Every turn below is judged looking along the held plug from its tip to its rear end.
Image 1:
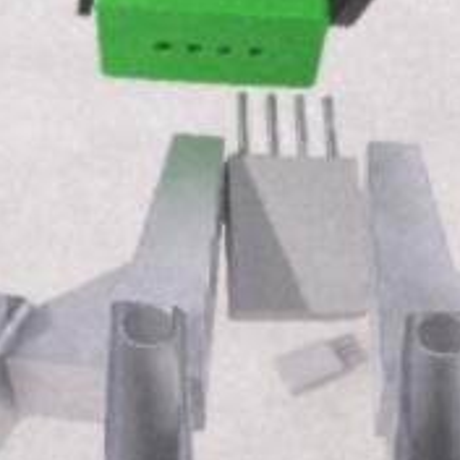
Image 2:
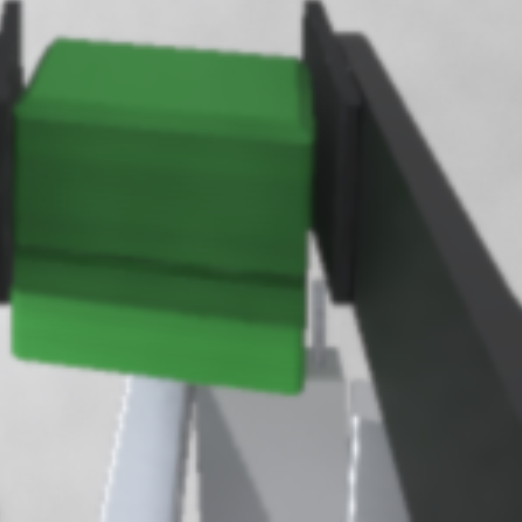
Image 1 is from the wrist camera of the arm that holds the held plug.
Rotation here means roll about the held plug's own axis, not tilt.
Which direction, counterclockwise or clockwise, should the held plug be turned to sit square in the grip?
Clockwise
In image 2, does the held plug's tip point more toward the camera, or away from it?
Toward
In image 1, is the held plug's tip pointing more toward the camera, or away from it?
Away
